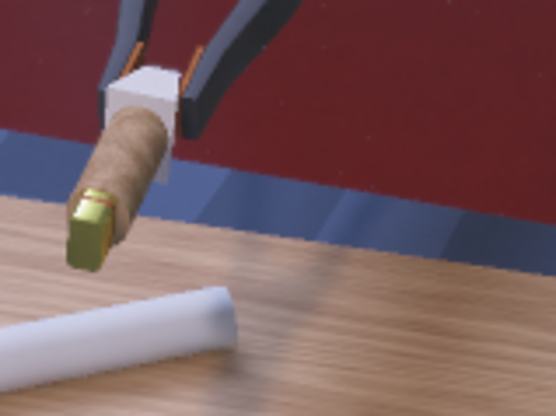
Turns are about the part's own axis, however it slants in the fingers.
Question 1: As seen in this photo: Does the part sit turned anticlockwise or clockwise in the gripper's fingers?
Clockwise
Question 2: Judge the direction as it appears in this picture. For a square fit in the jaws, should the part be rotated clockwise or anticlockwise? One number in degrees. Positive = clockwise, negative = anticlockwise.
-7
